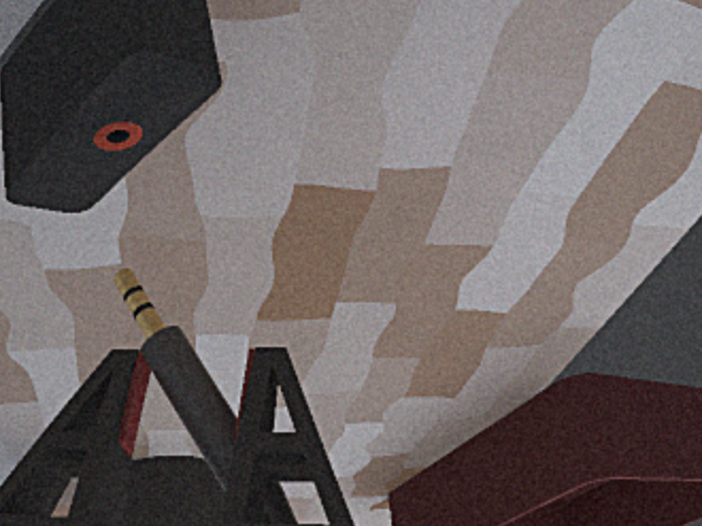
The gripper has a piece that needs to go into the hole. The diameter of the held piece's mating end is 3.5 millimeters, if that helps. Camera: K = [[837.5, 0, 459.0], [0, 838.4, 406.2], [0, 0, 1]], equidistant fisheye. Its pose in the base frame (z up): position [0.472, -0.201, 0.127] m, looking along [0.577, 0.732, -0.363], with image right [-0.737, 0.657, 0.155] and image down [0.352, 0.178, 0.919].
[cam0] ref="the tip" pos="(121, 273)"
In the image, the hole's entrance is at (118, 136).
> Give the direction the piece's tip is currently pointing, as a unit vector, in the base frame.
[0.25, -0.39, -0.88]

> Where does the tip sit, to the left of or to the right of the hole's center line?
Left

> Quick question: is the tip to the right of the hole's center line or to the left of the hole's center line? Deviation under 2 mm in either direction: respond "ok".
Left

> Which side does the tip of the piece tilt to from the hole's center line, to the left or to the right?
Left

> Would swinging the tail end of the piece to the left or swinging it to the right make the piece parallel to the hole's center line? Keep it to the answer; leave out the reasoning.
Left

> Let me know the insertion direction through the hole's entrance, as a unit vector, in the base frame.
[-0.02, -0.21, -0.98]

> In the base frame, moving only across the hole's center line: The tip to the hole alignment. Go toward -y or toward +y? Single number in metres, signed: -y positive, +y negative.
-0.001

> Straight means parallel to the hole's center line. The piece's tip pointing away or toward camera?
away

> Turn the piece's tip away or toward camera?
toward
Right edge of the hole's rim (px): (129, 134)
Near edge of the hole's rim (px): (117, 129)
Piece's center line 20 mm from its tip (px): (179, 372)
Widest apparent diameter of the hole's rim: 24 px
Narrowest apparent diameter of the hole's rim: 13 px
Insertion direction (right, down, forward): [-0.28, -0.94, 0.19]
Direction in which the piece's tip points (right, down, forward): [-0.58, -0.79, 0.18]
